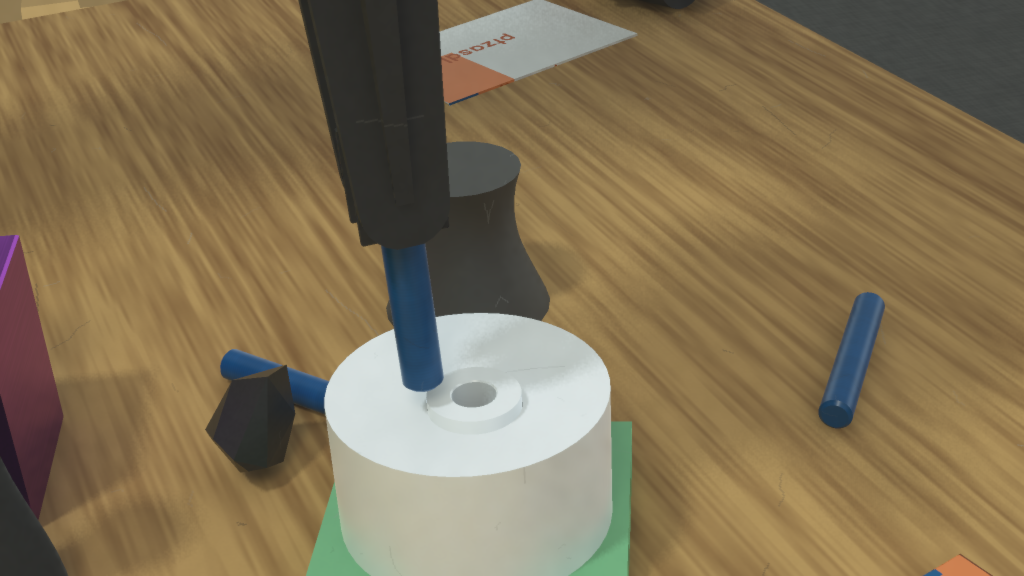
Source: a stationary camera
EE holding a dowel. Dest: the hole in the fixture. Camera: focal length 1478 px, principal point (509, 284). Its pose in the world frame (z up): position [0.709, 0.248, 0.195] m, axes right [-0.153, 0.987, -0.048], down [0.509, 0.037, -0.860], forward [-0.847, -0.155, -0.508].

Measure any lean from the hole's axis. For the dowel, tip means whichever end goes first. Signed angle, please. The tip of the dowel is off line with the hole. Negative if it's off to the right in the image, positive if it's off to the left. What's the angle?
-3°

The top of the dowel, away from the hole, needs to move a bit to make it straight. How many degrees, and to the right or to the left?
3° to the right

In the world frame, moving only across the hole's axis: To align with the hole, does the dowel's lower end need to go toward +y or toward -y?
+y

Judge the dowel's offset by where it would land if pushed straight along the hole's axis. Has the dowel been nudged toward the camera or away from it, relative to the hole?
Toward it

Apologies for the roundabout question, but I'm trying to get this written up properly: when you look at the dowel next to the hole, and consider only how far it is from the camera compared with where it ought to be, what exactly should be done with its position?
Move it farther from the camera

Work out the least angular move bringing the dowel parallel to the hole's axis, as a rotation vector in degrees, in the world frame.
[-3, -1, 0]

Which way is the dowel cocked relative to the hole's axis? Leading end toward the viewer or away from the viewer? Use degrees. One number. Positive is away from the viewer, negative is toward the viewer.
0

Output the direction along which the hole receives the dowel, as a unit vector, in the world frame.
[0.00, 0.00, -1.00]

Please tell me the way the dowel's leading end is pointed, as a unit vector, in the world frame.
[-0.01, 0.04, -1.00]
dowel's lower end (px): (423, 382)
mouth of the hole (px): (473, 393)
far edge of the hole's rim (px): (472, 380)
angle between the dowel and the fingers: 0°
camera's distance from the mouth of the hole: 26.8 cm

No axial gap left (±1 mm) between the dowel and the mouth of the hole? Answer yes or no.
no
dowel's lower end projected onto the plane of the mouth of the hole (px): (425, 401)
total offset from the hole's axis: 8.9 mm
